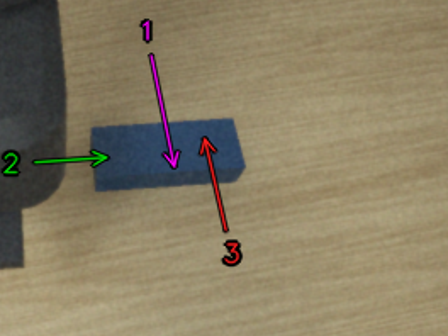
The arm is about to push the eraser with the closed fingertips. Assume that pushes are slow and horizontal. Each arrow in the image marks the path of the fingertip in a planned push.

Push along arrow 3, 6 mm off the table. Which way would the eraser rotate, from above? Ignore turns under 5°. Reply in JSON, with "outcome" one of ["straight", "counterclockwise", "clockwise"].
{"outcome": "counterclockwise"}
